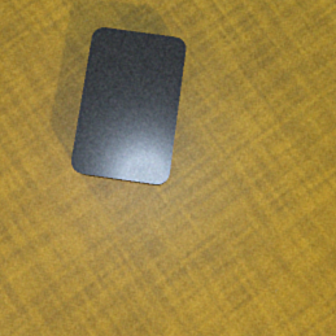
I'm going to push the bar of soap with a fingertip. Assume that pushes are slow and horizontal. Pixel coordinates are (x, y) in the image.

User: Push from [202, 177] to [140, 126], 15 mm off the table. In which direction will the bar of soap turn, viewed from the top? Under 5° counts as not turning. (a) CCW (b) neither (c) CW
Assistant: c
